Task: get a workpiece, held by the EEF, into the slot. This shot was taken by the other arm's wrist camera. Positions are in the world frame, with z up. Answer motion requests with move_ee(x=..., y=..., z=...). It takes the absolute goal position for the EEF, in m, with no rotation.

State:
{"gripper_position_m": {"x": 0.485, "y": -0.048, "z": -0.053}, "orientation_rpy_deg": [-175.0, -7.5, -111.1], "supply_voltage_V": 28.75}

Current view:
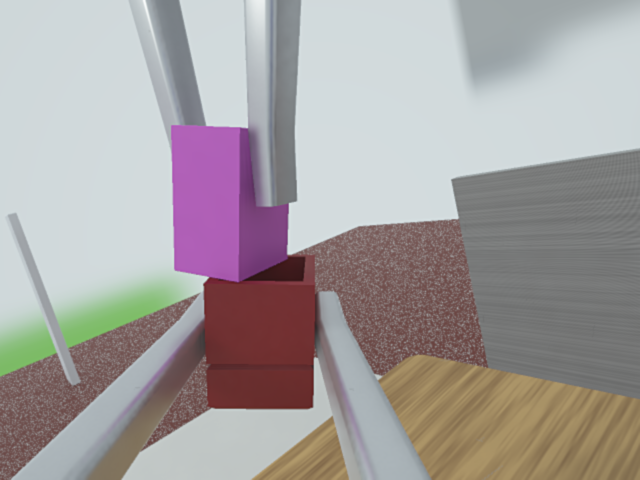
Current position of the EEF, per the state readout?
{"x": 0.485, "y": -0.048, "z": -0.053}

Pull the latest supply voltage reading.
28.75 V
